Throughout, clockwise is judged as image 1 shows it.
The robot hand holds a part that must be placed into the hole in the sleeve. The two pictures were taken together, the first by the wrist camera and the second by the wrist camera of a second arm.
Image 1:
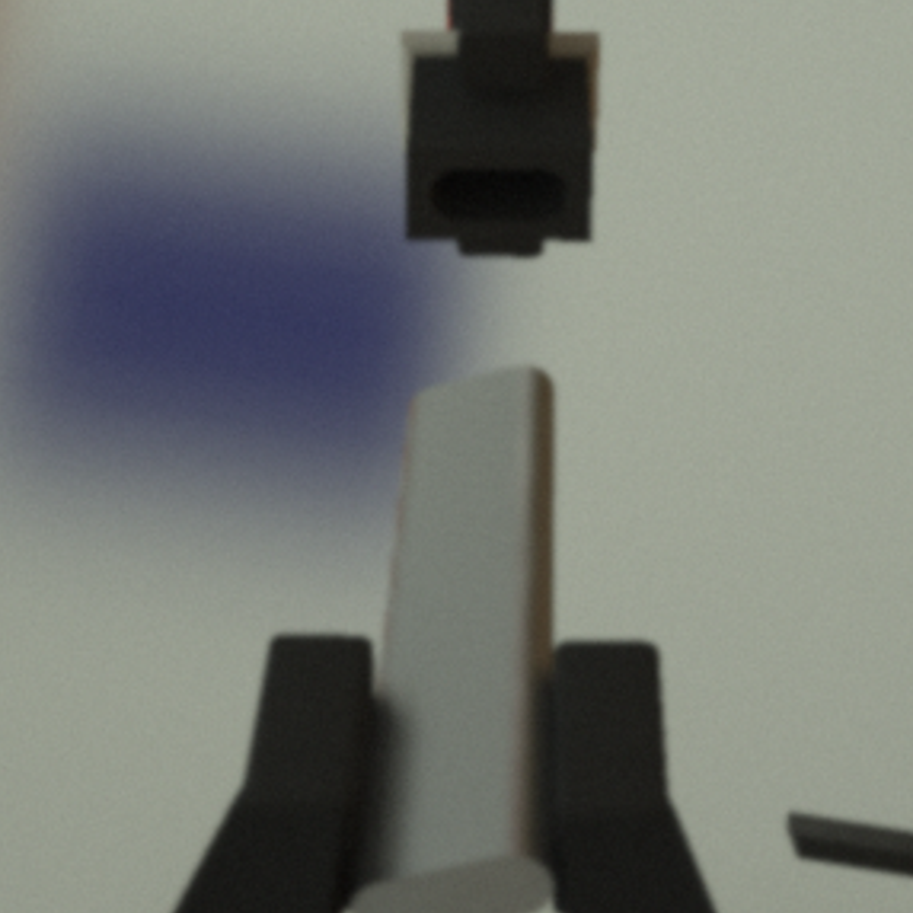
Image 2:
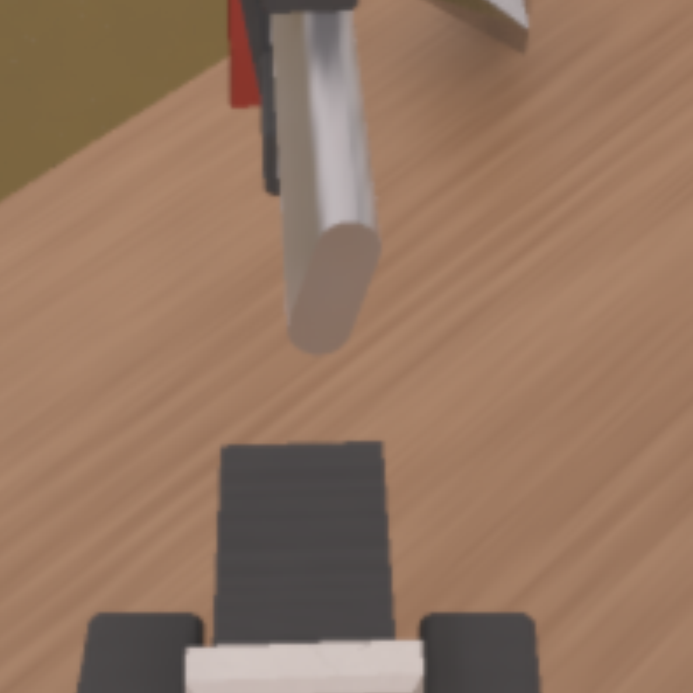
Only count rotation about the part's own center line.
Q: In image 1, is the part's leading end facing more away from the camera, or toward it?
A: away
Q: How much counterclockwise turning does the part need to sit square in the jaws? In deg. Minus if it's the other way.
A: -18
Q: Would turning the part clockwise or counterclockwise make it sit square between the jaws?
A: clockwise
